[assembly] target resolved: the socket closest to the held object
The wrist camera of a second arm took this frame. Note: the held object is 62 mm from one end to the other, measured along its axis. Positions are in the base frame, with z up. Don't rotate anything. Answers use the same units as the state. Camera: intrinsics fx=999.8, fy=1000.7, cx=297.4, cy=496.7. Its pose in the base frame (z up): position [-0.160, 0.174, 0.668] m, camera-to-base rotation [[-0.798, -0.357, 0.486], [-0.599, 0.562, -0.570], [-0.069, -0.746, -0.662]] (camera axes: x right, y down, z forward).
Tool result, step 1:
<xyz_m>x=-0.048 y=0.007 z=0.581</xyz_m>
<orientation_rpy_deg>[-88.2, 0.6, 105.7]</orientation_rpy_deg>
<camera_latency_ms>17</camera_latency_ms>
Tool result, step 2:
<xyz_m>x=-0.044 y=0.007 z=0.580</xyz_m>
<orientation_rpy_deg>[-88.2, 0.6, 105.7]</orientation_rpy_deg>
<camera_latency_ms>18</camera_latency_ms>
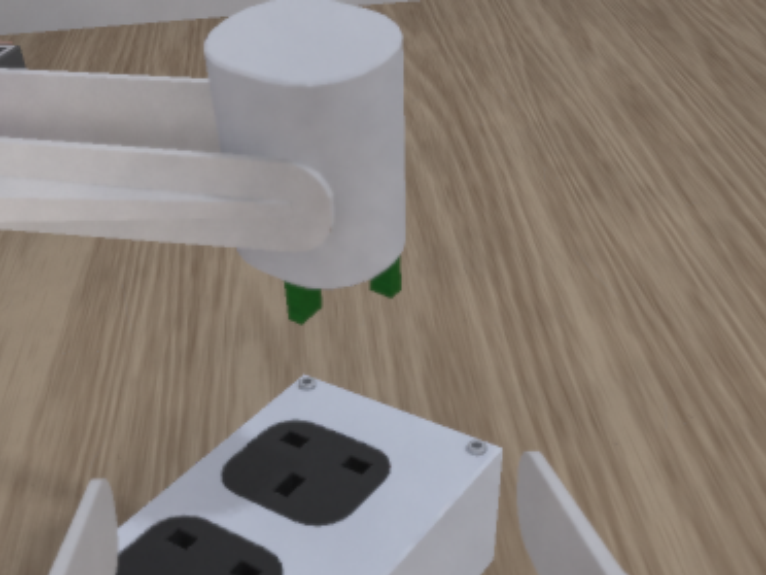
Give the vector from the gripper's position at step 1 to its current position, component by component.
x=0.004 y=0.000 z=-0.001
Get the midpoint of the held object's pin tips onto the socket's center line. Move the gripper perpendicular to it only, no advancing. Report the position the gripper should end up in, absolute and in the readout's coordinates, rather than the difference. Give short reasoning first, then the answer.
Now at x=-0.044 y=0.007 z=0.580
Move by x=0.011 y=0.000 z=0.000
x: -0.044 + 0.011 = -0.033
y: 0.007 + 0.000 = 0.007
z: 0.580 + 0.000 = 0.580
Answer: x=-0.033 y=0.007 z=0.580
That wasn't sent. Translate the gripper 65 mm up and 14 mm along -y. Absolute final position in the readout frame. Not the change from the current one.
x=-0.044 y=-0.007 z=0.645
